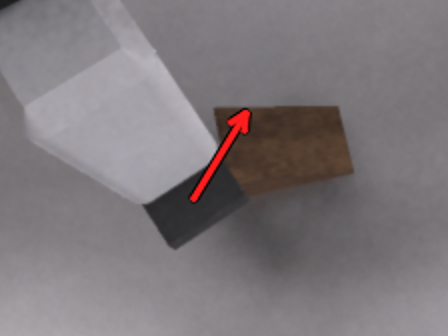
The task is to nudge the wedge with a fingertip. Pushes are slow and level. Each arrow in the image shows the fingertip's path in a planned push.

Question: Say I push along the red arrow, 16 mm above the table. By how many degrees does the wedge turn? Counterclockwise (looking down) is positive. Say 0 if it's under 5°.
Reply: -22
